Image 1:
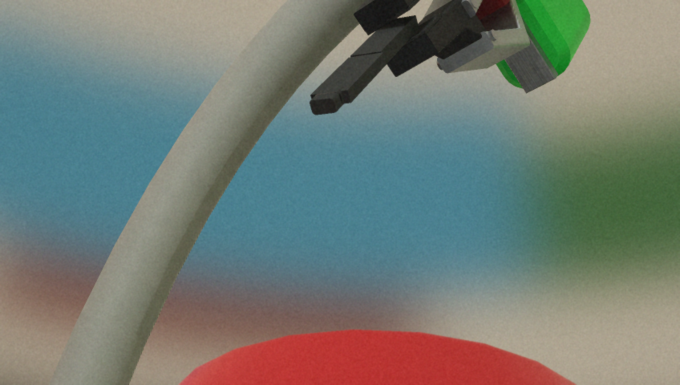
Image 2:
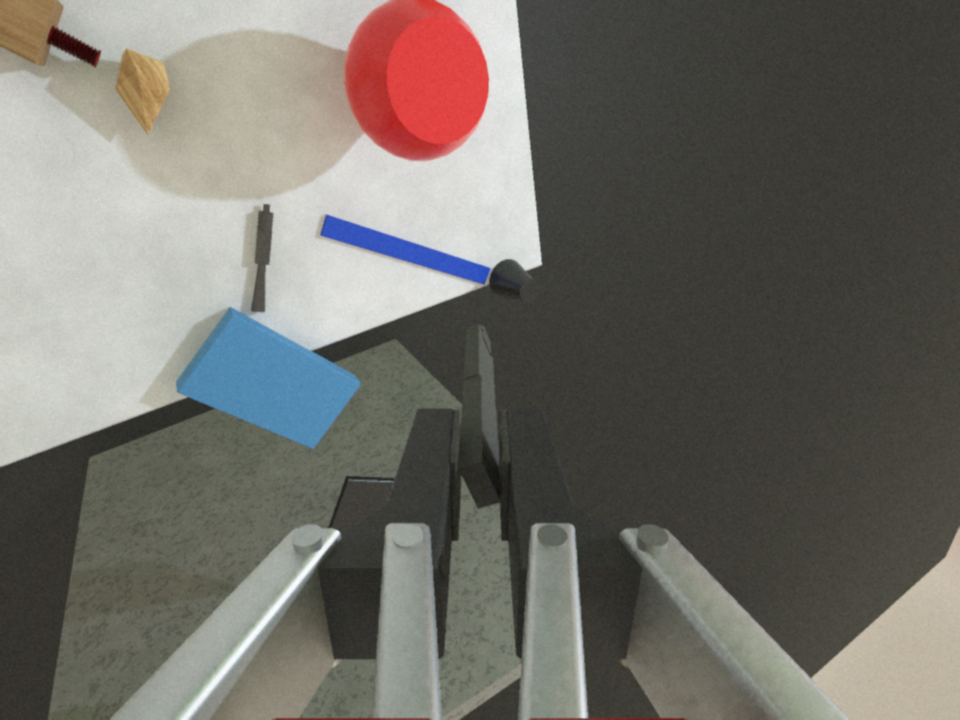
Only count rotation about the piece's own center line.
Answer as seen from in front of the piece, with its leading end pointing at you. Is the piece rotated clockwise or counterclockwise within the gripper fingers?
Clockwise

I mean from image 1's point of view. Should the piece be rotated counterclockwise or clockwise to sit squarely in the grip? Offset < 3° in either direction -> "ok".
Counterclockwise

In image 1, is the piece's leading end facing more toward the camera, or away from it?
Toward
